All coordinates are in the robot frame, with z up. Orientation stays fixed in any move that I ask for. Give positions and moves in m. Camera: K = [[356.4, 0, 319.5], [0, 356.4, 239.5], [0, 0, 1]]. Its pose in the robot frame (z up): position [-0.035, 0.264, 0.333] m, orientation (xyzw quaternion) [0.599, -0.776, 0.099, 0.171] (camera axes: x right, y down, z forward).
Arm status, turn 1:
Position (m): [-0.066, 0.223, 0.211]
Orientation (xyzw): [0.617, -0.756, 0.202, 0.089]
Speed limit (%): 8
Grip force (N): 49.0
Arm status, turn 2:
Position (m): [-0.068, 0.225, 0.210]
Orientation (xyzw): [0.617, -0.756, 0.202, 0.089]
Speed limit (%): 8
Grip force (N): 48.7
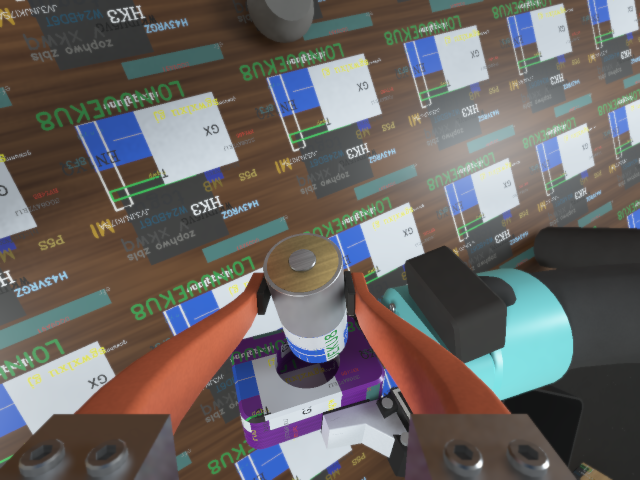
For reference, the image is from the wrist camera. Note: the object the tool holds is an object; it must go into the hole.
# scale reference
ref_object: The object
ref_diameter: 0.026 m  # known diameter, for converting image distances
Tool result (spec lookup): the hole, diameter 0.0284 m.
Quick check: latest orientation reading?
[0.617, -0.756, 0.202, 0.089]
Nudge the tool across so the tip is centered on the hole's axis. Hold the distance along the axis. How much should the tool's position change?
[-0.001, 0.006, 0.002]
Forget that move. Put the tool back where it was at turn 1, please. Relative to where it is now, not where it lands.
[0.002, -0.002, 0.001]
